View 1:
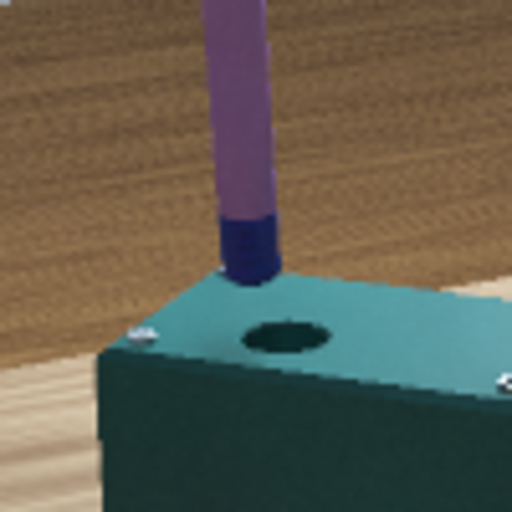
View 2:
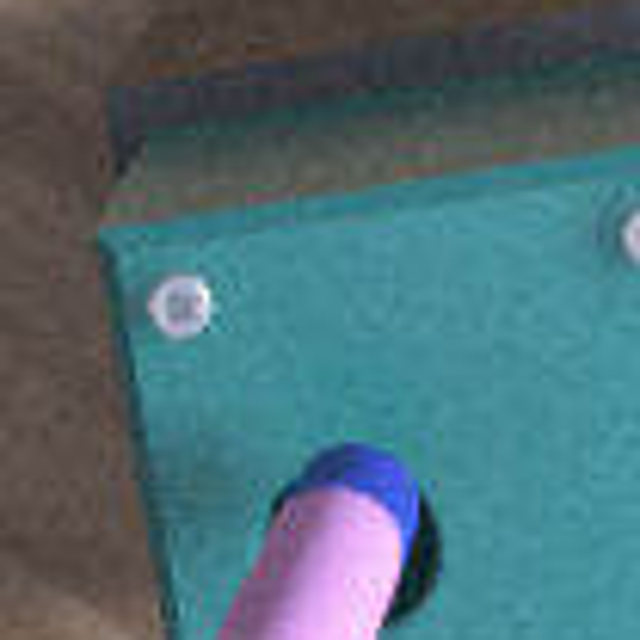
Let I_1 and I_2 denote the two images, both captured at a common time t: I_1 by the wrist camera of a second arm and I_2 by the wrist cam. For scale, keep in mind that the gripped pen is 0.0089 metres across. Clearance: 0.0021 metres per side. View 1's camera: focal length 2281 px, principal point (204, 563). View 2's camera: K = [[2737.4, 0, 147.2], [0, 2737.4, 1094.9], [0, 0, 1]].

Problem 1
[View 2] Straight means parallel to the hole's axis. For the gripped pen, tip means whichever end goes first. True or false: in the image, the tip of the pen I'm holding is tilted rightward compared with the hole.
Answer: True
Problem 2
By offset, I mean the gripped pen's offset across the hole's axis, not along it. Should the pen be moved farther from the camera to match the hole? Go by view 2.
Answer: Yes
